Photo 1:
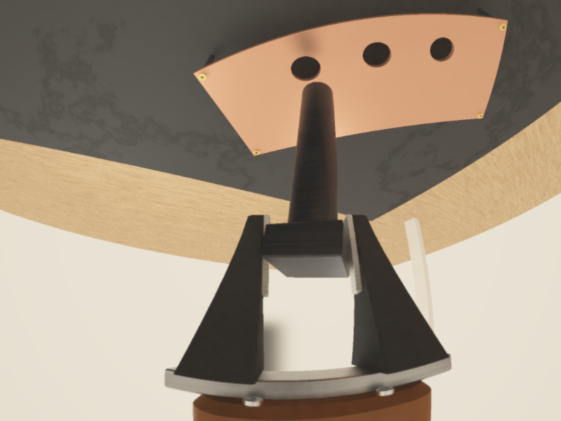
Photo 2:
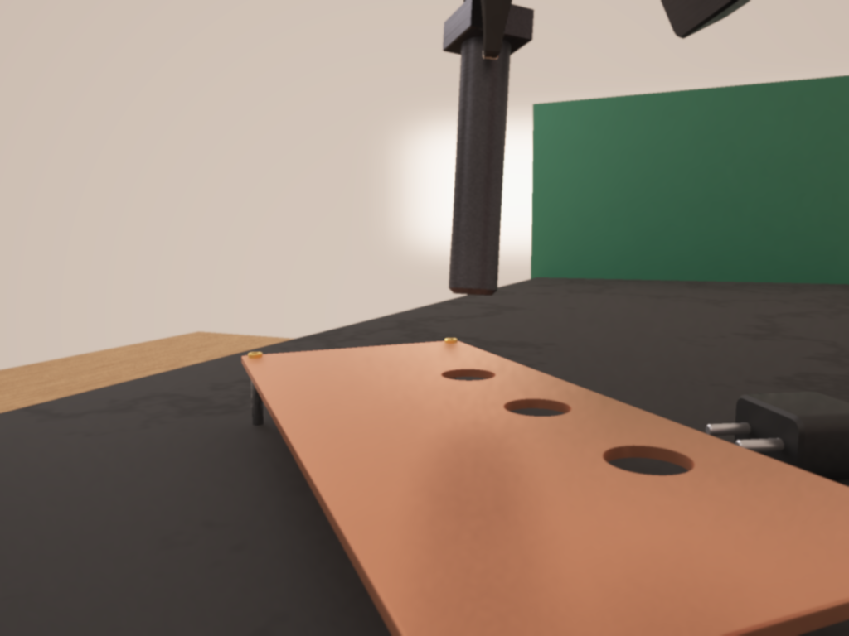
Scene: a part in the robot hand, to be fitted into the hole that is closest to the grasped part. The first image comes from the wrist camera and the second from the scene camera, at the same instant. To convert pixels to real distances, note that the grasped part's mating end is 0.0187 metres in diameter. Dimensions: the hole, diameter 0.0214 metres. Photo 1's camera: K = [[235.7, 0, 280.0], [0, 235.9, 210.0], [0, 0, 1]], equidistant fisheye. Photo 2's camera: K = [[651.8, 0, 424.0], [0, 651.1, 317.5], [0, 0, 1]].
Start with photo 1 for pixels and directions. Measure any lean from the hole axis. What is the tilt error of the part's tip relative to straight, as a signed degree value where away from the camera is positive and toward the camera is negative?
+5°
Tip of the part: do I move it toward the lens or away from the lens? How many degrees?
Toward the lens, 5°
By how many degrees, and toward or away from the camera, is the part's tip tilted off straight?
5 degrees, away from the camera.
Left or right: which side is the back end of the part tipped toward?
Left
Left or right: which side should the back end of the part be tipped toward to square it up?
Right
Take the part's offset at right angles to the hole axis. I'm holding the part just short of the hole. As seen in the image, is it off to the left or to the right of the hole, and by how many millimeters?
To the right, 5.0 mm
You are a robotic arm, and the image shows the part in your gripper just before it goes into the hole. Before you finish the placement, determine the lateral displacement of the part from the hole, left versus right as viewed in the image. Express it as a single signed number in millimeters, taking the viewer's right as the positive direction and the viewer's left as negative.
+5.0 mm
